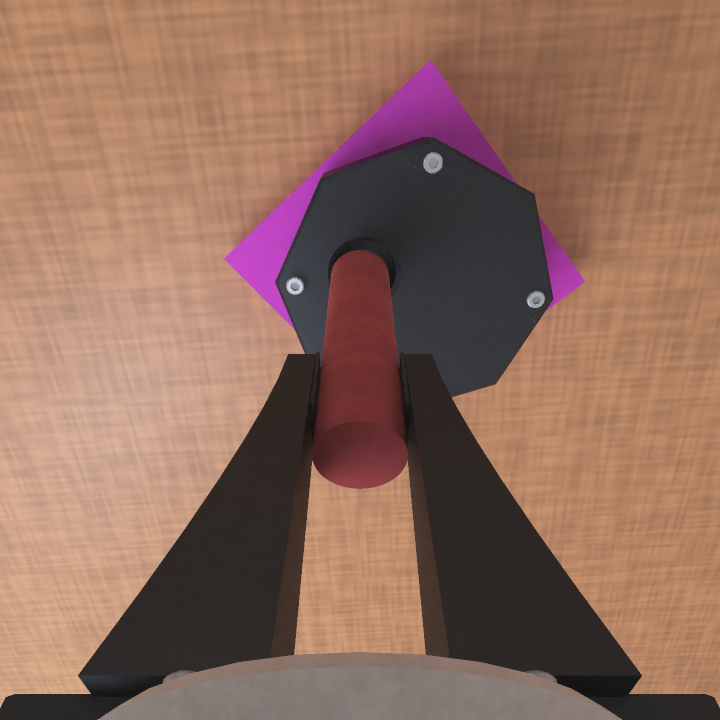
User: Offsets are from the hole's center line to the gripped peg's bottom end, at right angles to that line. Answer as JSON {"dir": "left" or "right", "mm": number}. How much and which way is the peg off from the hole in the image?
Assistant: {"dir": "left", "mm": 1.8}
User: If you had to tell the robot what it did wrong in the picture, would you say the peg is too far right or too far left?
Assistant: I'd say it's too far left.
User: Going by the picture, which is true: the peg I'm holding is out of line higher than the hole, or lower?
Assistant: higher
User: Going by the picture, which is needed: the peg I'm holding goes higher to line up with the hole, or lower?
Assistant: lower
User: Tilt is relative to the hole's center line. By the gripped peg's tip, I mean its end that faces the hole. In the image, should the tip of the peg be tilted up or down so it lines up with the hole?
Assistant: down
